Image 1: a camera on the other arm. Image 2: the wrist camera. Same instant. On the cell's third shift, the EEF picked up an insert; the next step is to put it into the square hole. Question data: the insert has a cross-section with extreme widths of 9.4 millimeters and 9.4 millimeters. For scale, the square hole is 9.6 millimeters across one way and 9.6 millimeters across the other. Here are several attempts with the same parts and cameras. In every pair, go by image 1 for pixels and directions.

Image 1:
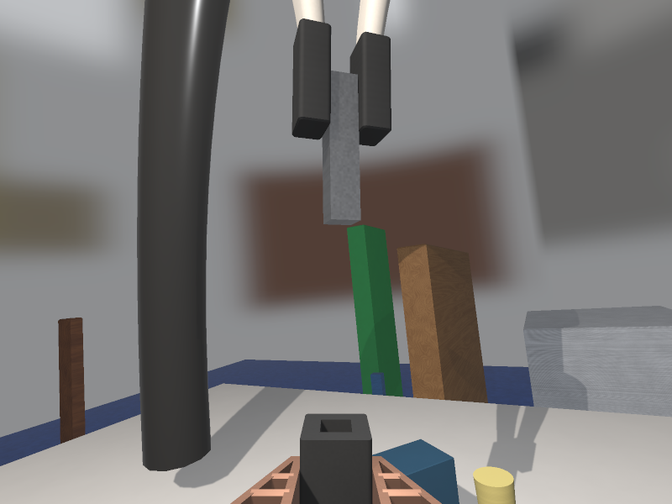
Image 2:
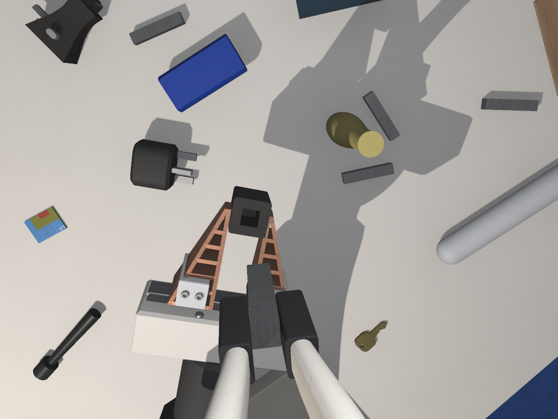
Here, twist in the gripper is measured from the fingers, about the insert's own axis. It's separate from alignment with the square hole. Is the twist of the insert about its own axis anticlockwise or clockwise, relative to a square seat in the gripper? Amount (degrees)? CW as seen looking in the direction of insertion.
0.0 degrees

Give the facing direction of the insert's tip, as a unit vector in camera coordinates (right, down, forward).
[0.02, 1.00, -0.08]

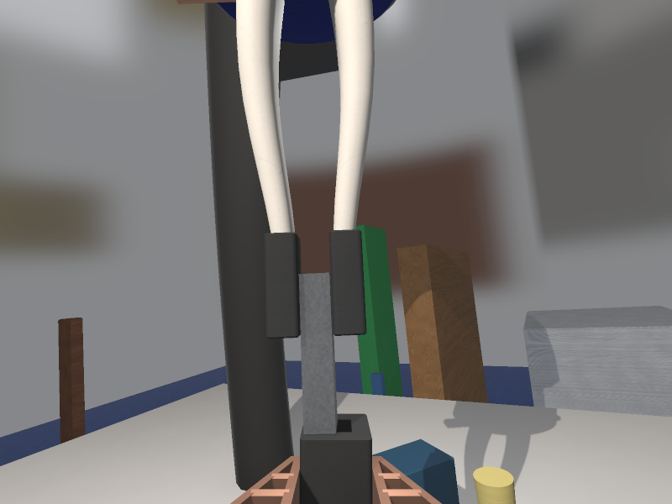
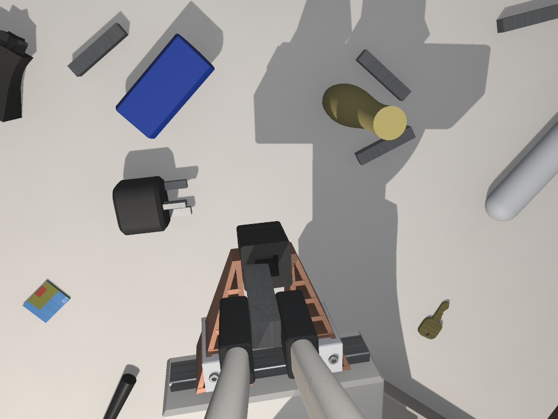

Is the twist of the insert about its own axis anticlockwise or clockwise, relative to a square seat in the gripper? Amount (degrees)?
2.9 degrees clockwise

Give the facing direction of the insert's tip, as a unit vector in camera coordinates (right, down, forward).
[0.04, 0.99, -0.11]
